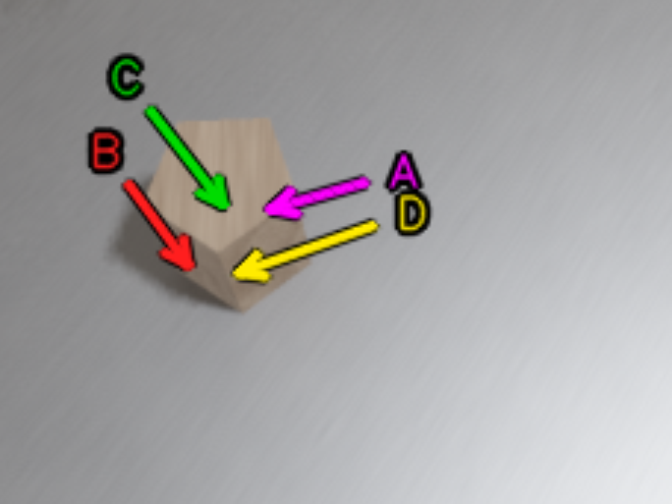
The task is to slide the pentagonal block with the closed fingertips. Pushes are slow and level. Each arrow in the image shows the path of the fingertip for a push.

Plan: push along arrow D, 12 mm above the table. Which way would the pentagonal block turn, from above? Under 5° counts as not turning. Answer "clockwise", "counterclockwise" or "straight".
clockwise
